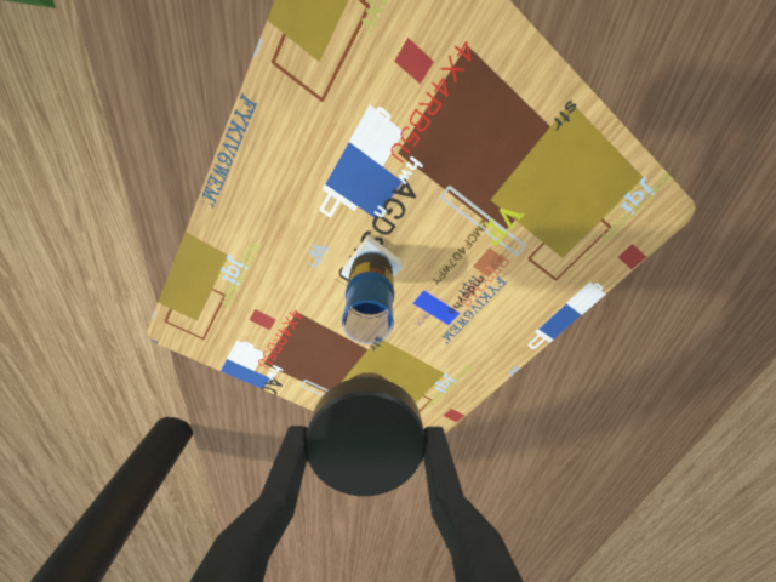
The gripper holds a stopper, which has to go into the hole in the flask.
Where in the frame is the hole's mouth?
(367, 323)
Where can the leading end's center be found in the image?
(368, 397)
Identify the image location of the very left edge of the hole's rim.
(344, 321)
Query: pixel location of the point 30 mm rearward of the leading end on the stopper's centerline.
(366, 442)
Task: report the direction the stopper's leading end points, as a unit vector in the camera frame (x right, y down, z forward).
[-0.04, -0.21, 0.98]
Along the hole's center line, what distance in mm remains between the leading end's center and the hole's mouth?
67.7 mm
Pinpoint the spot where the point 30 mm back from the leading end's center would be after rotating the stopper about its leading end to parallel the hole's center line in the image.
(364, 457)
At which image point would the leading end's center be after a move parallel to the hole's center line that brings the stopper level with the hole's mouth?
(372, 320)
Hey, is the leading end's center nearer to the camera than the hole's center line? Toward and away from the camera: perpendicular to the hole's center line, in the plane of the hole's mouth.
yes
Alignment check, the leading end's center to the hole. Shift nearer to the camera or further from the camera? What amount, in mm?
further, 2.7 mm
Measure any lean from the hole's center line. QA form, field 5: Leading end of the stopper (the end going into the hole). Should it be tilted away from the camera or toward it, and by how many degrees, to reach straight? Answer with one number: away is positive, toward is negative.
-15°
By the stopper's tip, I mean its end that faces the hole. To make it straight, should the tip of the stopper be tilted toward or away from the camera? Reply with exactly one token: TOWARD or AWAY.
TOWARD
